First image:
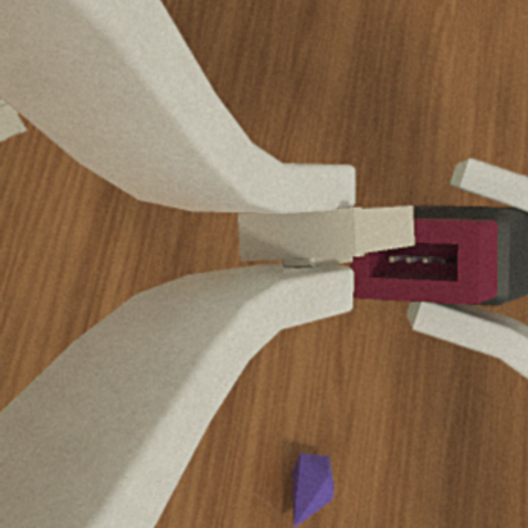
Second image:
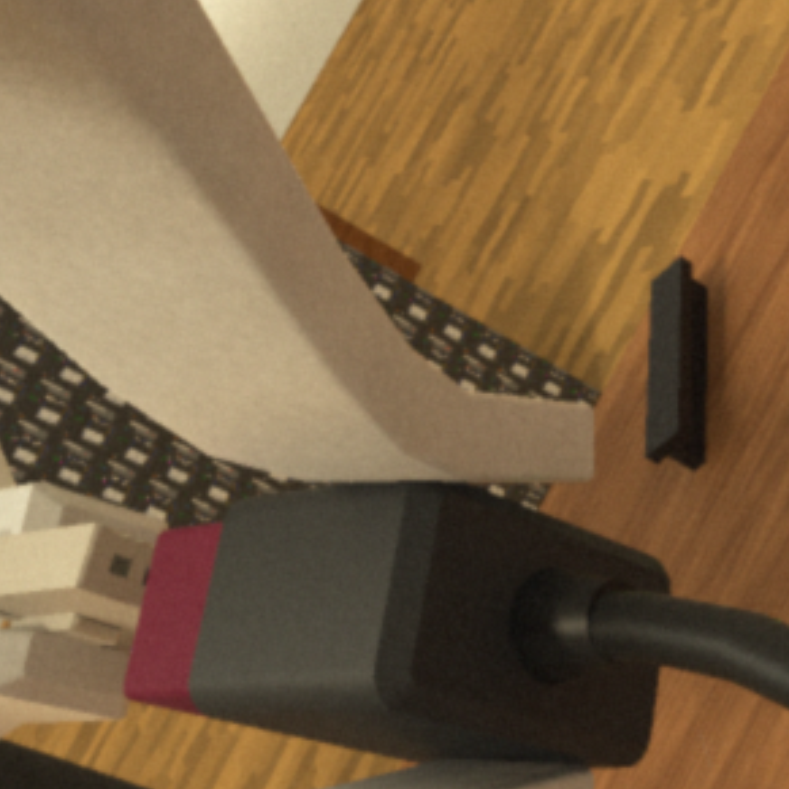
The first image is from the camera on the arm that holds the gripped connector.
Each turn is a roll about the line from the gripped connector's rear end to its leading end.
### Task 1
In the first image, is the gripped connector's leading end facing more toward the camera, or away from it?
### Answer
Away

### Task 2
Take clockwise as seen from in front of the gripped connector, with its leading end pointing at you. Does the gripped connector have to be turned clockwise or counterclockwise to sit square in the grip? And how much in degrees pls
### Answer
Counterclockwise, 4.3°

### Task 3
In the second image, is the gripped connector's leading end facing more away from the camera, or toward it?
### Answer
Toward

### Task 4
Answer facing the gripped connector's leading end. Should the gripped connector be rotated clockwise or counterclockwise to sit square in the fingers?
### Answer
Counterclockwise
